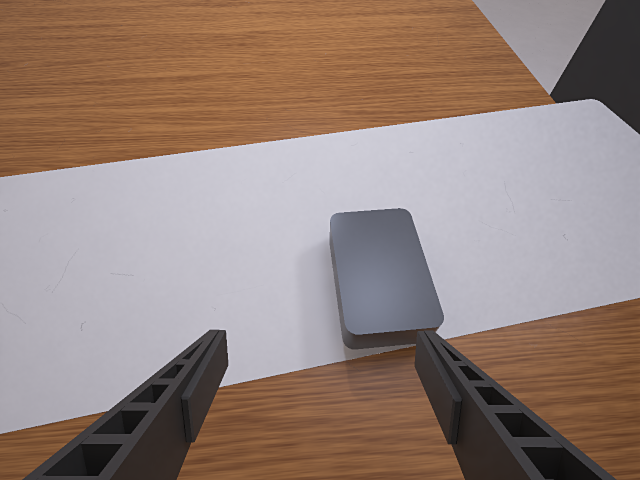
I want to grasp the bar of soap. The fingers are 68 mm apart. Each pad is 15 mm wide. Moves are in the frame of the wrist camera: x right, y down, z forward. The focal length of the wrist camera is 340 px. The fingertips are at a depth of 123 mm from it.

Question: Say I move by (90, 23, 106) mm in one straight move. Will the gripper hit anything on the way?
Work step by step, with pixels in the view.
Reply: Path of the gripper's tip: (321, 348) to (454, 331)
Height above the table: 92 mm to -7 mm
After 94 mm, a finger hits the bar of soap at (359, 334).
Answer: Yes.

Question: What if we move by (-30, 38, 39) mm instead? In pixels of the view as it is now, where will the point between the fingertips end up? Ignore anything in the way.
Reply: (258, 400)

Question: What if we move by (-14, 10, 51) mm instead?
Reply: (293, 336)

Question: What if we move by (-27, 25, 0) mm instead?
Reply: (247, 416)

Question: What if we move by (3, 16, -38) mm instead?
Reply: (333, 458)
